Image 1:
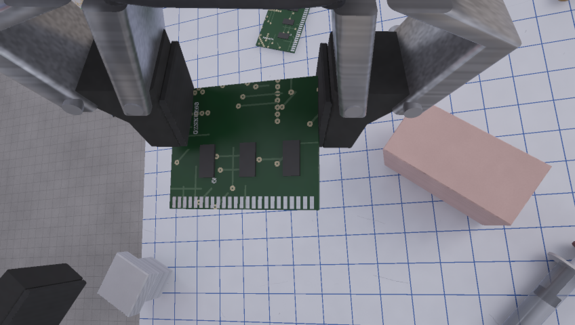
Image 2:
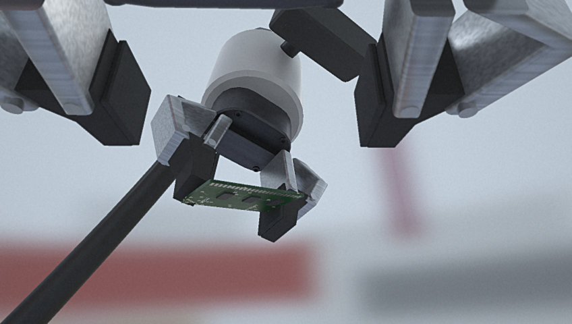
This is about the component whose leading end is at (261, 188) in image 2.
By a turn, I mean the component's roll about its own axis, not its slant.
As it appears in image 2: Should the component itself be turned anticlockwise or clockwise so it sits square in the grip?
clockwise
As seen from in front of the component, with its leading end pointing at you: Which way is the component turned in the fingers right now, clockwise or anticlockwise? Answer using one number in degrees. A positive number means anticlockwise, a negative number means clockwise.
18
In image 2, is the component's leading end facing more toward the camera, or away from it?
toward
